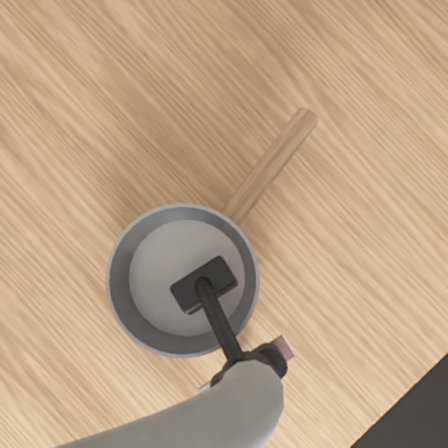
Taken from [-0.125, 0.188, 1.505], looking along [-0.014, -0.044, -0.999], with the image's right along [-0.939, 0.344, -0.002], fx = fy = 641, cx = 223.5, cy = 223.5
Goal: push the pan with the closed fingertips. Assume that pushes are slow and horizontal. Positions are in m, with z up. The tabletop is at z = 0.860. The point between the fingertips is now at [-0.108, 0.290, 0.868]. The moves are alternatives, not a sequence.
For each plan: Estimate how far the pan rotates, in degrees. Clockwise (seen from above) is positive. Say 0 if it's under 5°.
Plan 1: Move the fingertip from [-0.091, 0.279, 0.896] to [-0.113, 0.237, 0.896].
-13
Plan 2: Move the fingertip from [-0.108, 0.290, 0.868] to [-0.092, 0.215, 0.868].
0
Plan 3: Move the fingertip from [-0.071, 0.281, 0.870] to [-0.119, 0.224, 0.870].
-30
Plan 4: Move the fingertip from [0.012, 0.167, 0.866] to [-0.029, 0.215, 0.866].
-23
